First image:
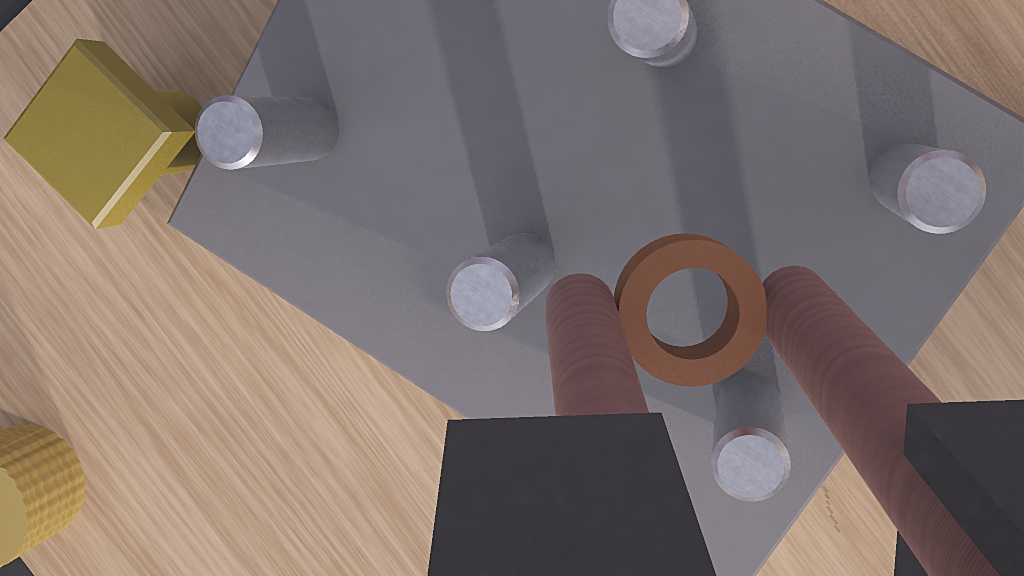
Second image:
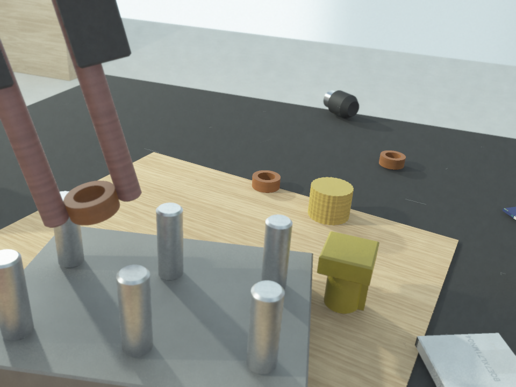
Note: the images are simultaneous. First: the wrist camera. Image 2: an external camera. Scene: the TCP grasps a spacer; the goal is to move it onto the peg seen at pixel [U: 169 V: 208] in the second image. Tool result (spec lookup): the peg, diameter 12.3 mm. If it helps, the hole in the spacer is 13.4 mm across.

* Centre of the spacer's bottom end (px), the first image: (683, 303)
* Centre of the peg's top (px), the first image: (481, 295)
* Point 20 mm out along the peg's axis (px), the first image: (448, 318)
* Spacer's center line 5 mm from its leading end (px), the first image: (688, 309)
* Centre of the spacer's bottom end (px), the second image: (95, 211)
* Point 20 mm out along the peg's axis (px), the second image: (168, 168)
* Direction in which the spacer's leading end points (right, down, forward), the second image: [0.13, 0.84, 0.53]
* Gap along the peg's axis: 4.4 mm
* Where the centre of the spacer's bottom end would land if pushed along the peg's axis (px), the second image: (96, 219)
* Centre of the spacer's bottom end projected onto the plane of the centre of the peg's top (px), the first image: (684, 298)

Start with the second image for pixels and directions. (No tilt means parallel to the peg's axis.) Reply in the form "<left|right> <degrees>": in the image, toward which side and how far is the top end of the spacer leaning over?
left 12

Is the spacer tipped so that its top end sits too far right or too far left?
left

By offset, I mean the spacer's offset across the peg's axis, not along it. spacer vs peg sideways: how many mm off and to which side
31.9 mm, left

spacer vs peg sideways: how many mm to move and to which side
31.9 mm, right

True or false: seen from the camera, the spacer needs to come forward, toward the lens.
False

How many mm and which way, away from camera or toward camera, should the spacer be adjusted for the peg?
6.5 mm away from the camera.
